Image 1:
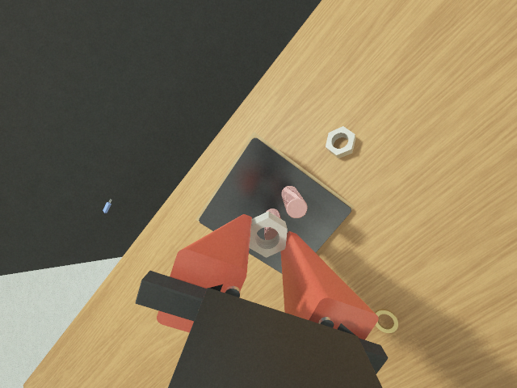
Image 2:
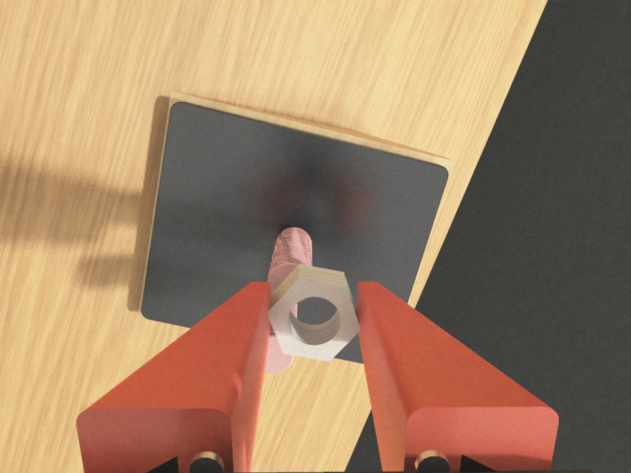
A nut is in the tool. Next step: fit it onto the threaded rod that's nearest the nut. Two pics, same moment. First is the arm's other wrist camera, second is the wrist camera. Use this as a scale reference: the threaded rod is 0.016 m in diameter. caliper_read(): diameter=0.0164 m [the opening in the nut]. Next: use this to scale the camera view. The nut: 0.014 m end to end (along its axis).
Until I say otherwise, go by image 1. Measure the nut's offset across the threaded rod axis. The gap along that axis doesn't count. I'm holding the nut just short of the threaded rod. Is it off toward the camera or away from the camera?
It's off toward the camera.
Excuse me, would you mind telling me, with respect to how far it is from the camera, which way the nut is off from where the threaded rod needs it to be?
Too near the camera
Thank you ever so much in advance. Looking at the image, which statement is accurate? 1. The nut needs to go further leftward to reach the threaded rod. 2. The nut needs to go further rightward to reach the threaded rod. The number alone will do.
2
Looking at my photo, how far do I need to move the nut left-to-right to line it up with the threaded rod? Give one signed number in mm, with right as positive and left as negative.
+5.3 mm
